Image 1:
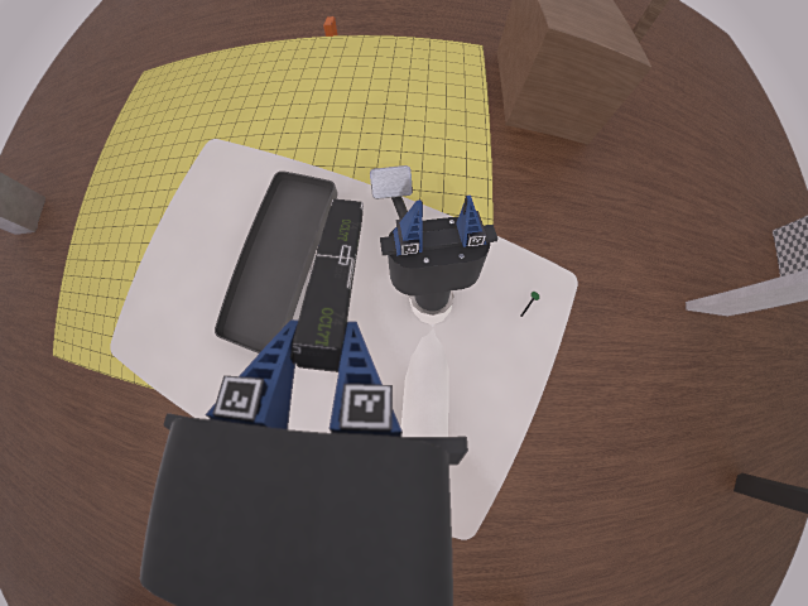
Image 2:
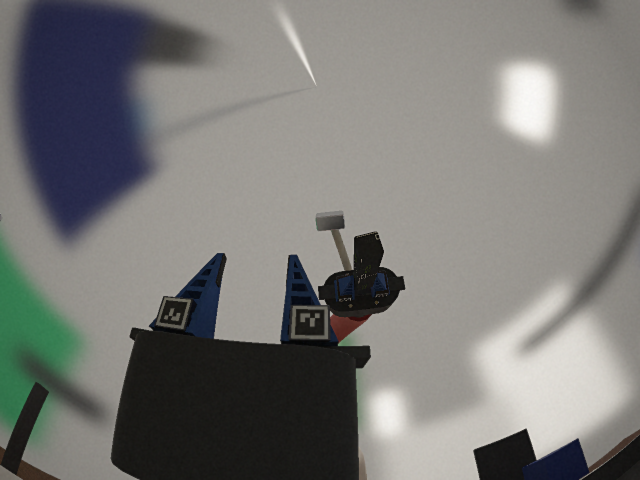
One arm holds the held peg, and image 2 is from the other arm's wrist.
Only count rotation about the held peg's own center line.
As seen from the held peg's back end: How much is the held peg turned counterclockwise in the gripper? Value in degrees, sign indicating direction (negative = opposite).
-8
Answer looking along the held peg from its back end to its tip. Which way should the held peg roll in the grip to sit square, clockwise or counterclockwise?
counterclockwise
